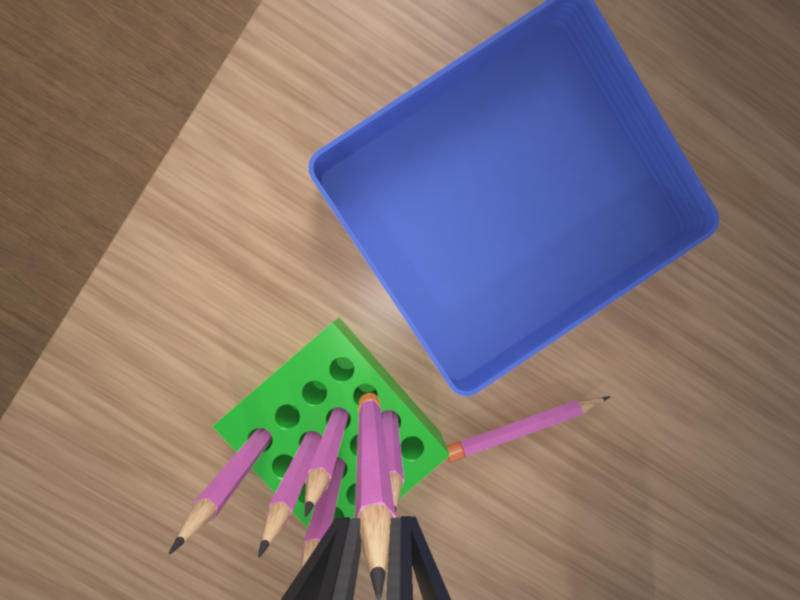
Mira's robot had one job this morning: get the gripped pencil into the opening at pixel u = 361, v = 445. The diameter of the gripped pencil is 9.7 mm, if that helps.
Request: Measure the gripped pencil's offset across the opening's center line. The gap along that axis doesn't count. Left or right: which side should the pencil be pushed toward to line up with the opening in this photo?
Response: left

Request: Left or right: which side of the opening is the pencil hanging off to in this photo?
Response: right

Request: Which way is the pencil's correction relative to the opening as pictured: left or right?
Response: Left

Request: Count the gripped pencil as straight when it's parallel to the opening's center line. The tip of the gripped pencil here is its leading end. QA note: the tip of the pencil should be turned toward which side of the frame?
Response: Right

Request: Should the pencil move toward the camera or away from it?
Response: away

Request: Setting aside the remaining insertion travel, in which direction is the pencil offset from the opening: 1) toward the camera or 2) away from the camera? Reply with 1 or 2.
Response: 1

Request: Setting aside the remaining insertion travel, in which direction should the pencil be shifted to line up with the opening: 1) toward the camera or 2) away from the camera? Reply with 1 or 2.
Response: 2
